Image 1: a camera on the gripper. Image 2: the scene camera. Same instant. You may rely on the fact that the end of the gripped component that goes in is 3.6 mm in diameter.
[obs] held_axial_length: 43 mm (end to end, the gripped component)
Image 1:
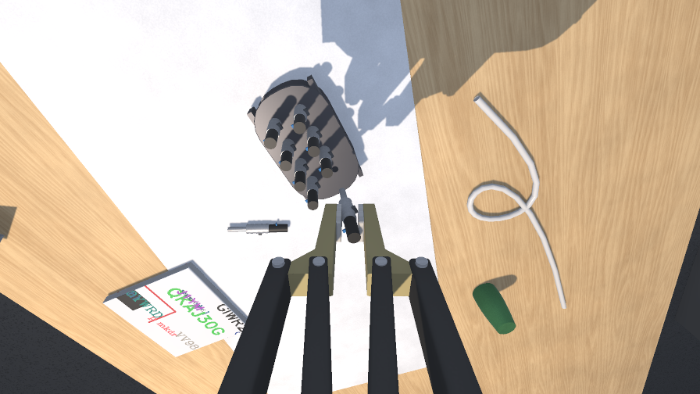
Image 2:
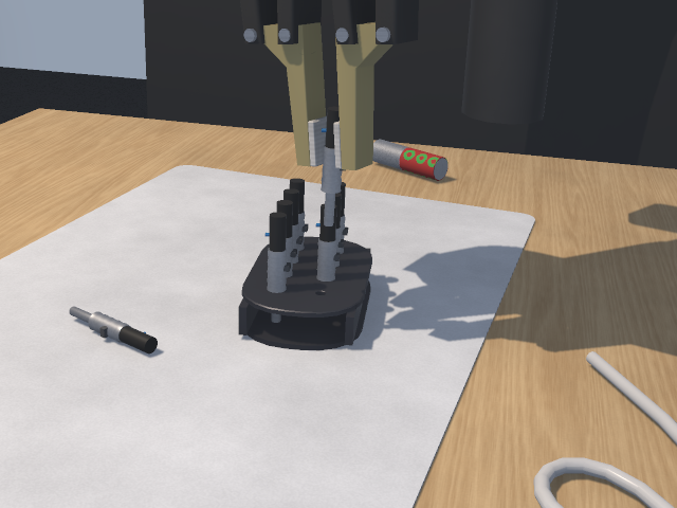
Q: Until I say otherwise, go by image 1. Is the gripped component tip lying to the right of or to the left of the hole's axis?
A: Right
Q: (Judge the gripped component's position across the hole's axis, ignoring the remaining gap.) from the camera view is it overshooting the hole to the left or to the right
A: to the right
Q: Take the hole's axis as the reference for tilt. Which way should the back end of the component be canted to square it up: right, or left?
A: It should be canted left.
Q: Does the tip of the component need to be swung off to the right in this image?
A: Yes.
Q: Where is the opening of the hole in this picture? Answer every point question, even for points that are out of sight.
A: (335, 169)
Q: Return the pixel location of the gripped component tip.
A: (342, 190)
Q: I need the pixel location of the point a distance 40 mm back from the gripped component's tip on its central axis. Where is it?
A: (353, 234)
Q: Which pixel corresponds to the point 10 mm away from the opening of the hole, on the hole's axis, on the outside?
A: (336, 176)
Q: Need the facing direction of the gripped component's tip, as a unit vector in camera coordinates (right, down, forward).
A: [-0.15, -0.52, 0.84]
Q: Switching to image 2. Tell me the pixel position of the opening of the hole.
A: (320, 293)
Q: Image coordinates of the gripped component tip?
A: (328, 224)
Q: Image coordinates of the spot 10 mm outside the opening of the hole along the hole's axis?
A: (321, 268)
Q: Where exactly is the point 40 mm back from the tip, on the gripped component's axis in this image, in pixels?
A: (335, 116)
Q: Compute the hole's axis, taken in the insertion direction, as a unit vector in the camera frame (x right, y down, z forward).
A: [-0.04, 0.93, 0.37]
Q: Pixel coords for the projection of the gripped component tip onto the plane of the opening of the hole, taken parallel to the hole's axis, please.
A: (325, 294)
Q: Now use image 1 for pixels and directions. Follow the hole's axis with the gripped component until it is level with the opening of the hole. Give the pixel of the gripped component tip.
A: (337, 168)
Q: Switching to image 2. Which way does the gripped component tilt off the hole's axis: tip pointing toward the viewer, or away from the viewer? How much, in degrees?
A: Away, 1°
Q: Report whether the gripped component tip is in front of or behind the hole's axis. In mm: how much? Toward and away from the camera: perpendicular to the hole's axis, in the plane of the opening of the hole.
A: In front, 1 mm
